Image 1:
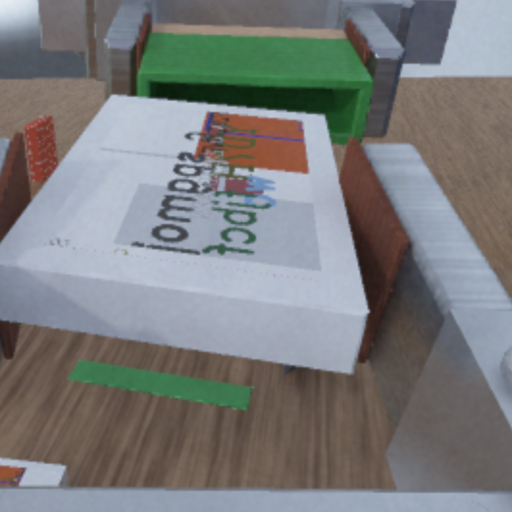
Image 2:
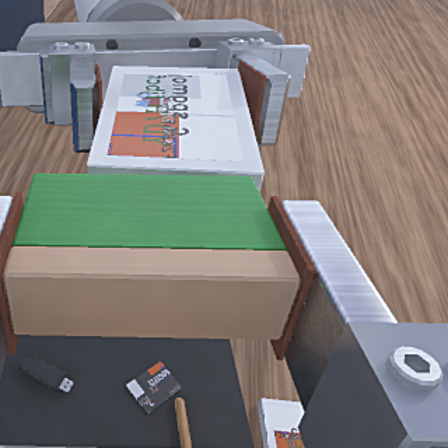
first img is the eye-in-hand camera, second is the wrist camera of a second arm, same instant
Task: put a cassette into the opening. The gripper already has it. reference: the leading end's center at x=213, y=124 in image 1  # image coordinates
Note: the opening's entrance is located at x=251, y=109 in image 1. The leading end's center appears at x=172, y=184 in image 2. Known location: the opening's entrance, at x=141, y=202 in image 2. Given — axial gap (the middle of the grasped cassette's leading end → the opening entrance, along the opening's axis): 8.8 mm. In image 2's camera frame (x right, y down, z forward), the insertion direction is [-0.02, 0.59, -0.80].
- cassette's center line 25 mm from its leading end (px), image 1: x=201, y=175
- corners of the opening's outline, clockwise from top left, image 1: x=150, y=83, x=360, y=91, x=351, y=134, x=149, y=125
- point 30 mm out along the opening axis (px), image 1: x=261, y=179
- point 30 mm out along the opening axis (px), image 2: x=137, y=146
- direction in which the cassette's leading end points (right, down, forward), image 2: [-0.11, 0.66, -0.74]
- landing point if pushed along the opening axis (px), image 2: x=176, y=202
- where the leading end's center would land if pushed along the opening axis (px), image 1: x=213, y=107
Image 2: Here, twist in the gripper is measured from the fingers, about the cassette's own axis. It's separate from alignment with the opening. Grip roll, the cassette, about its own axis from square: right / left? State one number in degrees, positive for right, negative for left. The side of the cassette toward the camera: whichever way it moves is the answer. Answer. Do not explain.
-1
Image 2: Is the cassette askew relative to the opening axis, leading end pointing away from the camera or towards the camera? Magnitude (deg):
4 degrees away
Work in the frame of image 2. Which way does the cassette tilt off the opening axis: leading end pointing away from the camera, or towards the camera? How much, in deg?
4 degrees away
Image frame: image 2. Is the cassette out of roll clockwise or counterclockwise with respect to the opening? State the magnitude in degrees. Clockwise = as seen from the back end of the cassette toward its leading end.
1 degree clockwise
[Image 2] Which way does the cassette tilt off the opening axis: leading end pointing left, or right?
left
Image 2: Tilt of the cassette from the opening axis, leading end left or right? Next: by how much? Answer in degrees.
6 degrees left
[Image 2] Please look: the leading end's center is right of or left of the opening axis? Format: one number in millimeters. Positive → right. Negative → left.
8.3
